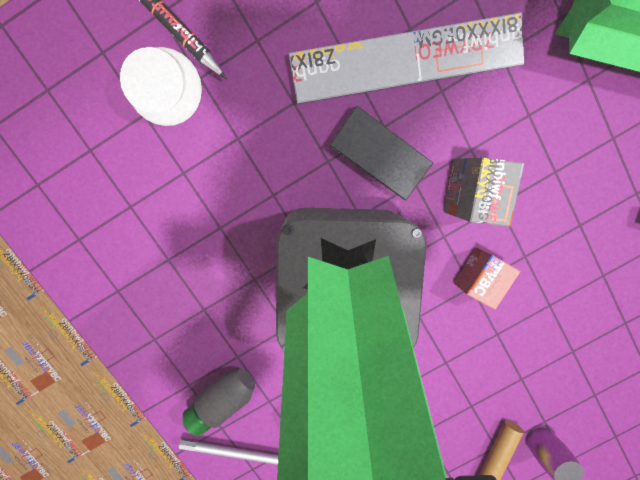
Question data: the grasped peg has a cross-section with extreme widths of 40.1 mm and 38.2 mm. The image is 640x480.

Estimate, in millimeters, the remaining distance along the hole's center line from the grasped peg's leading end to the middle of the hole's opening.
51.6 mm
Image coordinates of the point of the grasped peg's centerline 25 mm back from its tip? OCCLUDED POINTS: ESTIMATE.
[352, 358]
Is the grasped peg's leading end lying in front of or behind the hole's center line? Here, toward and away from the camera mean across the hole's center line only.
In front
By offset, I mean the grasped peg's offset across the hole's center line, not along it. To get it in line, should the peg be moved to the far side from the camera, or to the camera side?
To the far side from the camera, 8.6 mm.
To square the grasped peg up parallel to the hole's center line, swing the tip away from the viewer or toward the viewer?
Away
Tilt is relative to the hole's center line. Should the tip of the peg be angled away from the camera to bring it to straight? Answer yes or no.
yes
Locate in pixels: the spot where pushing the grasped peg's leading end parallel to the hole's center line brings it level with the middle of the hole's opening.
[336, 259]
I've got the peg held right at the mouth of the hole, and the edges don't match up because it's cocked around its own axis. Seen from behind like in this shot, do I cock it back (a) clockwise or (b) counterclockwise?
a
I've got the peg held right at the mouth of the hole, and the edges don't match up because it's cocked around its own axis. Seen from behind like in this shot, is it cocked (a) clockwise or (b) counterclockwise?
b
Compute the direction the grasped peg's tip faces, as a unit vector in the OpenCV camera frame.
[-0.03, -0.61, 0.79]
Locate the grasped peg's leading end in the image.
[345, 296]
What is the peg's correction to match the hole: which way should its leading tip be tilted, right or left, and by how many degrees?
Left, 7 degrees
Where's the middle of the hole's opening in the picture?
[346, 275]
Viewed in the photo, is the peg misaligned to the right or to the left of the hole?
Left
